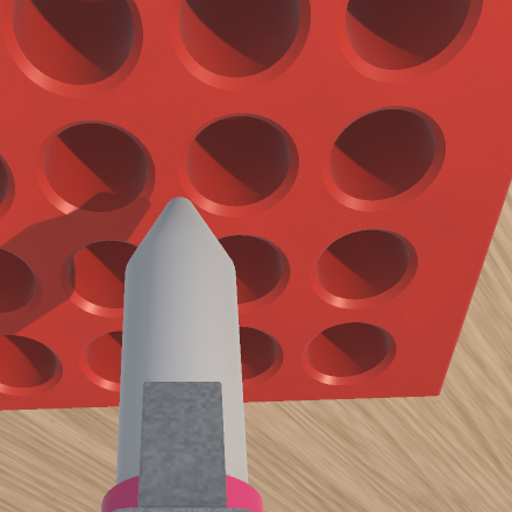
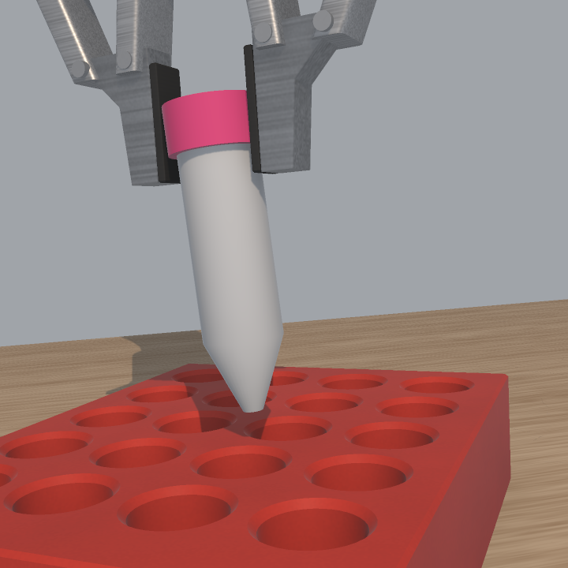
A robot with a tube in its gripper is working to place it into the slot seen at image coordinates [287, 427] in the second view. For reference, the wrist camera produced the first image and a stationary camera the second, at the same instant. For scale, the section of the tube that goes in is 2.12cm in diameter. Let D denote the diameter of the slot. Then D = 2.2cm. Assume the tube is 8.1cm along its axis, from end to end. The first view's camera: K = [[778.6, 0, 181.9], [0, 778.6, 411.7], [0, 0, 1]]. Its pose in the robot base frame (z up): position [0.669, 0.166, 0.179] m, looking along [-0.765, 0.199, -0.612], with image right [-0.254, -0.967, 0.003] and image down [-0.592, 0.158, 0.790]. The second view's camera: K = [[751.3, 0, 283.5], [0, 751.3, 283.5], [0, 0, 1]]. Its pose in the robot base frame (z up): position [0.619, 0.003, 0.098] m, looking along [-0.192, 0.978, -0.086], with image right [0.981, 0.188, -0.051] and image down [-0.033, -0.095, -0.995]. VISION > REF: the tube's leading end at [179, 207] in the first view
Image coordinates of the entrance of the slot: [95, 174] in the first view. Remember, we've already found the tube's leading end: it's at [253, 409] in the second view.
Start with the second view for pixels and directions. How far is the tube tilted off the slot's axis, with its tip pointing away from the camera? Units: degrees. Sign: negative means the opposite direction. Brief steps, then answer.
If it were straight, the tube would be seen about 76° from end-on
It's seen about 78° from end-on
Its rear end leans 78 - 76 = 2° farther from the camera, so its tip points closer to the camera
Answer: -2
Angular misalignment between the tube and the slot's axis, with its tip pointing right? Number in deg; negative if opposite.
5
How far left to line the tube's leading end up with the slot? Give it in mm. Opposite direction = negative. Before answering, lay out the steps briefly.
Tip at [253, 409], slot at [287, 427]
Gap along the axis ≈ 9.6 mm
Pushed straight in, it lands at [255, 445]
Its miss has a component of 33.3 px left
Scale that way ≈ 3.65 px/mm
Offset = 33.3 / 3.65 = 9.1 mm
Answer: -9.1
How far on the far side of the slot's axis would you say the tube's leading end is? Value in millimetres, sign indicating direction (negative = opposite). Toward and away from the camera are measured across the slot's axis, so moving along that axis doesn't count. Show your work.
The second view: tip at [253, 409], slot at [287, 427]
The first view: tip at [179, 207], slot at [95, 174]
Let g be the gap along the axis, d the offset away from the second view's camera, and s the offset to the right in the second view
s ≈ -9.1 mm
In the second view it looks 5.0 mm out along the axis: 0.96 g + 0.27 d + 0.01 s = 5.0
In the first view it looks 17.7 mm across the axis (right is positive): -0.79 d - 0.61 s = 17.7
Solving: g = 9.6 mm, d = -15.4 mm
Answer: -15.4
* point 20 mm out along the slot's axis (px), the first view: [89, 236]
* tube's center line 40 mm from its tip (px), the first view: [181, 364]
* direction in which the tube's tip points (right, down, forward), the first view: [-0.01, -0.84, 0.54]
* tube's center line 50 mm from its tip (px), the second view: [227, 220]
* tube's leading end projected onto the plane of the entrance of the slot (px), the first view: [179, 178]
